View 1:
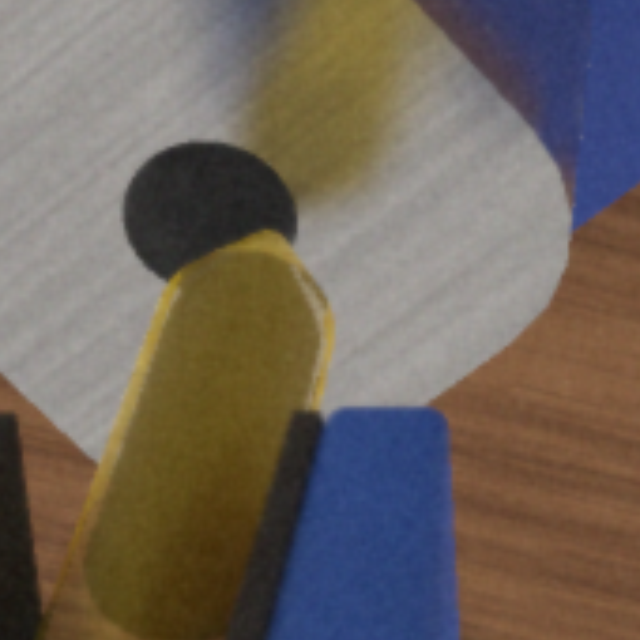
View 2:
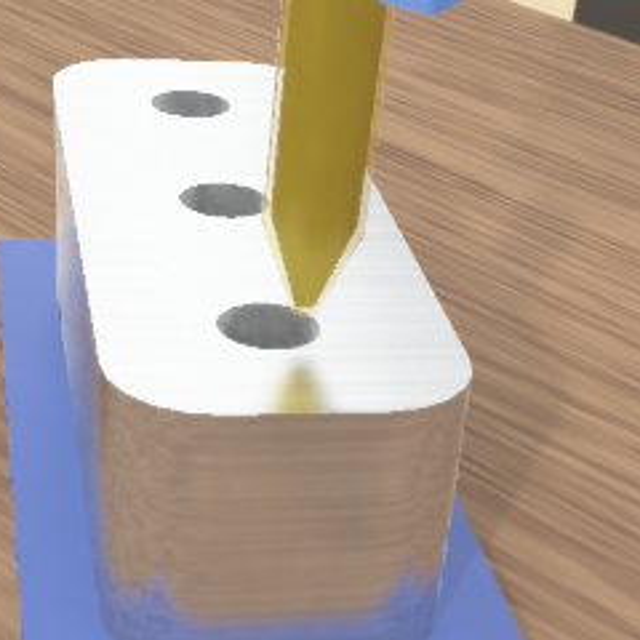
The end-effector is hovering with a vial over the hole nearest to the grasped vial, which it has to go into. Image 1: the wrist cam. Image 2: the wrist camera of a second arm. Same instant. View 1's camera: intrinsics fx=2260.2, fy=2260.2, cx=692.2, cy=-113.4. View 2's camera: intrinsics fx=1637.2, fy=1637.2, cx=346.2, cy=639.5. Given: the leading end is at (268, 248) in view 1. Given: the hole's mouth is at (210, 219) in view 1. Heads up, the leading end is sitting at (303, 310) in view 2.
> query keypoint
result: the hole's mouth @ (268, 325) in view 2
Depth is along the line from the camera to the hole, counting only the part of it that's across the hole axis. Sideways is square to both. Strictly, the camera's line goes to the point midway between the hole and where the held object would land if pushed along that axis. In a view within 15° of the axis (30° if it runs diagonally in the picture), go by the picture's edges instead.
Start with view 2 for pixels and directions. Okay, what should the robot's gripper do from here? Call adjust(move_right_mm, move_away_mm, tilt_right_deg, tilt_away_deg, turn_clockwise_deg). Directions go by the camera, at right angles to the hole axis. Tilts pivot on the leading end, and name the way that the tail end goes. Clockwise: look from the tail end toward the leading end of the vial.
adjust(-3.6, 2.3, -2, 1, 0)
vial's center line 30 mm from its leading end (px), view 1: (181, 548)
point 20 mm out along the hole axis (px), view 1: (136, 395)
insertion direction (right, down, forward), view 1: [0.00, -0.35, 0.94]
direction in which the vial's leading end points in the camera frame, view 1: [-0.03, -0.34, 0.94]
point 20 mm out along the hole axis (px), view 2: (280, 140)
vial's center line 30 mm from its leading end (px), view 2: (337, 15)
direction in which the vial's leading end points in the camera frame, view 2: [-0.12, 0.79, 0.60]
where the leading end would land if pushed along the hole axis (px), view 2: (301, 338)
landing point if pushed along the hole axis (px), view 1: (276, 224)
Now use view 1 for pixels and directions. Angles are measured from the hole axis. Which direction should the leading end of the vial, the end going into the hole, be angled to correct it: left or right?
right
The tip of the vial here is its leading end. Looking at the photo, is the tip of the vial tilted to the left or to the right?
To the left.
